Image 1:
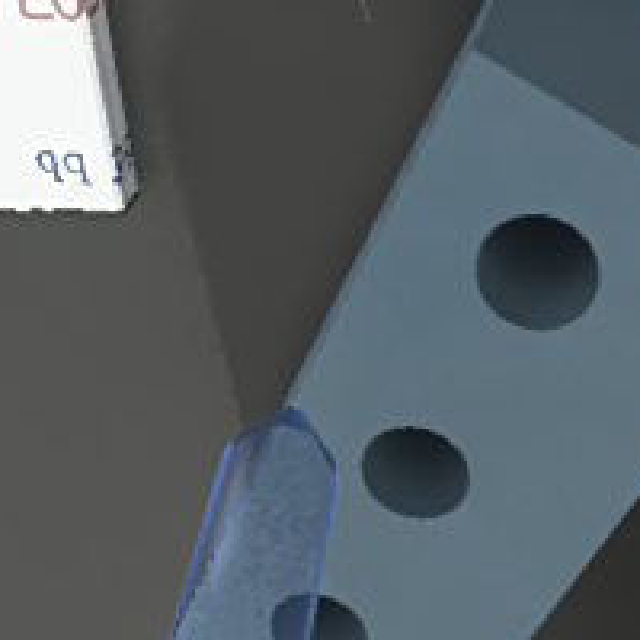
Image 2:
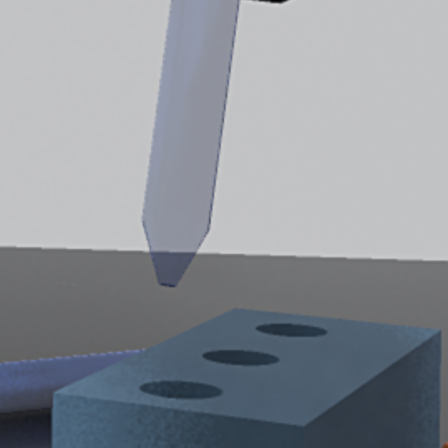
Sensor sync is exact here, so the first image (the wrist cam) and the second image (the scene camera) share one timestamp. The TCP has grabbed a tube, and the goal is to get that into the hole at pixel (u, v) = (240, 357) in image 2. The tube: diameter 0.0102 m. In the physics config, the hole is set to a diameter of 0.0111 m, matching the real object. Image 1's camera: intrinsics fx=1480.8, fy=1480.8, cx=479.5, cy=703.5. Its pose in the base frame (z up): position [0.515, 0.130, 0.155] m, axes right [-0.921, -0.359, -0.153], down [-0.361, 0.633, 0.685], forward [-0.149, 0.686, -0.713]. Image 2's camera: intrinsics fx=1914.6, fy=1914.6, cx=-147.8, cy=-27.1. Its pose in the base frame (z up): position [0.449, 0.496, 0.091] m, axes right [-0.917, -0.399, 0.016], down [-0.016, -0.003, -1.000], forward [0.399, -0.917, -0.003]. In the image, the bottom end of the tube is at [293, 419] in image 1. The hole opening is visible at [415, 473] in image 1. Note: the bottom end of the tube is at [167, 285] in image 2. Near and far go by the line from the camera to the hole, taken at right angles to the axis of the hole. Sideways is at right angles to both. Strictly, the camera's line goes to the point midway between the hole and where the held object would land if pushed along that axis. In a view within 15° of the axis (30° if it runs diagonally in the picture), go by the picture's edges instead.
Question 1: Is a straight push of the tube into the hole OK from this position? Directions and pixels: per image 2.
No. Tilt the tube's rear end 7° left and 2° closer to the camera, pivoting on its leading end. Shift the tube 10.9 mm right and 9.4 mm closer to the camera. Then slide it straight in.
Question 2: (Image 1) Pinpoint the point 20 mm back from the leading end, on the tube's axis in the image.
[261, 550]
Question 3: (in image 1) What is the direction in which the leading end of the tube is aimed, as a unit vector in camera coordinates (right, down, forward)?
[0.03, -0.67, 0.74]
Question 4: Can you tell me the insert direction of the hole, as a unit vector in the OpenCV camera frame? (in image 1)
[0.15, -0.68, 0.71]
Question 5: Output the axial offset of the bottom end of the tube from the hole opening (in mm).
8.5
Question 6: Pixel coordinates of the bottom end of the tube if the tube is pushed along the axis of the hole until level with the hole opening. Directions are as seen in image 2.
[166, 341]
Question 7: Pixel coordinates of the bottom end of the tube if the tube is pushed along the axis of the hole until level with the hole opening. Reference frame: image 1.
[314, 370]
